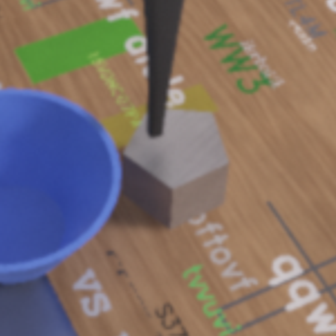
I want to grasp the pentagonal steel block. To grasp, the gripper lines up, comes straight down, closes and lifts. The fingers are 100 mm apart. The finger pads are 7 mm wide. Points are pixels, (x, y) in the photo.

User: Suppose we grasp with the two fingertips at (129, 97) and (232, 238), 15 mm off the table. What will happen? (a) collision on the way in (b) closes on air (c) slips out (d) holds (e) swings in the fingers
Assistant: d
